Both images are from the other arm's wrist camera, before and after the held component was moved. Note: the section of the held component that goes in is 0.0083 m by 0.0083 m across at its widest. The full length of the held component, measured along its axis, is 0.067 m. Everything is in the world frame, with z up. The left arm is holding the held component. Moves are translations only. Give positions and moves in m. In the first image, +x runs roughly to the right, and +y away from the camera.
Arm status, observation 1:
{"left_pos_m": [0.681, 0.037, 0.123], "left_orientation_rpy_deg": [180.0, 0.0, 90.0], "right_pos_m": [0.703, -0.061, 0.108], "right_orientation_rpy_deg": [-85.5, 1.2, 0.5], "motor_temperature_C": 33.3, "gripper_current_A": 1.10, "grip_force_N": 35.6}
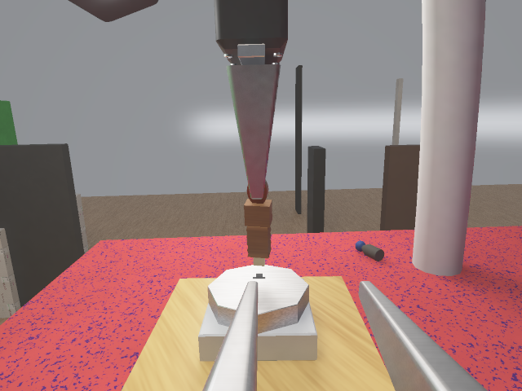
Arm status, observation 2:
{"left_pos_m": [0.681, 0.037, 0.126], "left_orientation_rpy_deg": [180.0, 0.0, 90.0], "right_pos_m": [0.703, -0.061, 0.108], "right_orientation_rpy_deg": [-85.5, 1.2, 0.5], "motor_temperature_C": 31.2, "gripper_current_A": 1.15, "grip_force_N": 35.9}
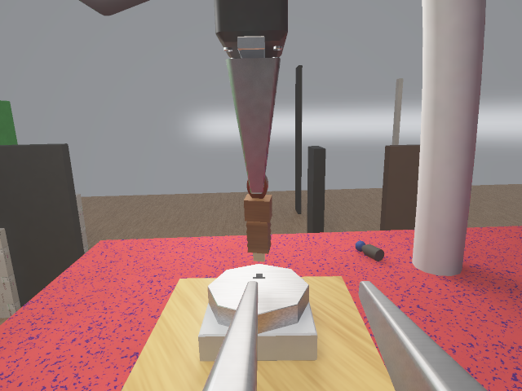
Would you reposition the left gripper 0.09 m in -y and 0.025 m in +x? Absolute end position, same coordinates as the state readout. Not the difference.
[0.706, -0.053, 0.126]
